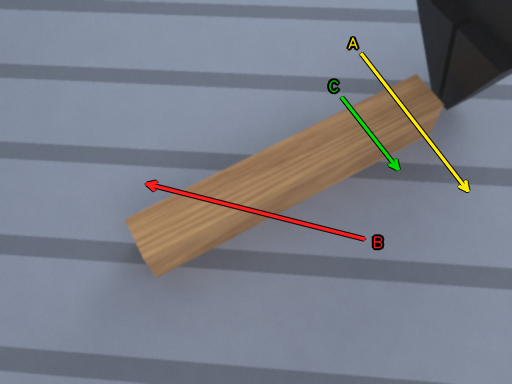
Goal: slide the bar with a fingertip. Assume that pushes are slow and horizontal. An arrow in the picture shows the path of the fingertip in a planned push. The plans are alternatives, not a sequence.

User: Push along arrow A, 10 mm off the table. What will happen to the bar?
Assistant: It slides, and turns clockwise by about 40° (seen from above).

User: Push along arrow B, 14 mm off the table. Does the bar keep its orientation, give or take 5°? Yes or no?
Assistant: No
